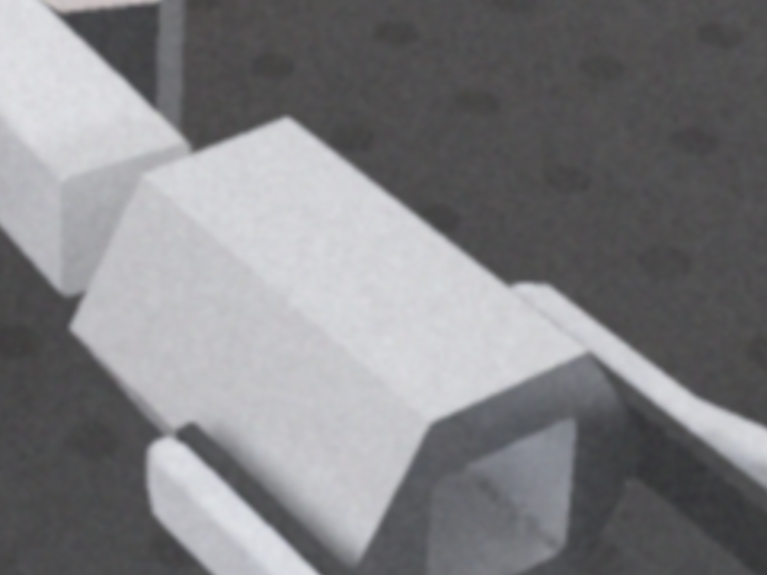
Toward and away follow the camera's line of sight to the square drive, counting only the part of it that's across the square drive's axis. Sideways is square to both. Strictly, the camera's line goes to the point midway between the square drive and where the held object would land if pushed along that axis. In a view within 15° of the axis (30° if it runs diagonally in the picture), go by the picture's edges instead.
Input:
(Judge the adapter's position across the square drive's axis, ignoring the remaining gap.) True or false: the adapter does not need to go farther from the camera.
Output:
False
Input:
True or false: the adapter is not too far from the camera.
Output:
True
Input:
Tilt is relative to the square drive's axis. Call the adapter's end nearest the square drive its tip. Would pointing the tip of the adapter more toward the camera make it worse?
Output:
Yes
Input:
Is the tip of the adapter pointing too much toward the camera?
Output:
Yes
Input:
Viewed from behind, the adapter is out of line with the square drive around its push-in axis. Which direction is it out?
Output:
Counterclockwise
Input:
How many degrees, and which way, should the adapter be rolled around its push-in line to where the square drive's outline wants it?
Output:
1.9° clockwise.
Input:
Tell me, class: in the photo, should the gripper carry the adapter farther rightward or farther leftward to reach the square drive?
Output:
It should carry it farther leftward.
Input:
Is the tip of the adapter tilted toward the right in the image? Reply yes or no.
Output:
no
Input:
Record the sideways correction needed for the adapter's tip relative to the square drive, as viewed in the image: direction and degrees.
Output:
Right, 3.3°
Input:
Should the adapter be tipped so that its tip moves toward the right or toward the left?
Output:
Its tip should move toward the right.
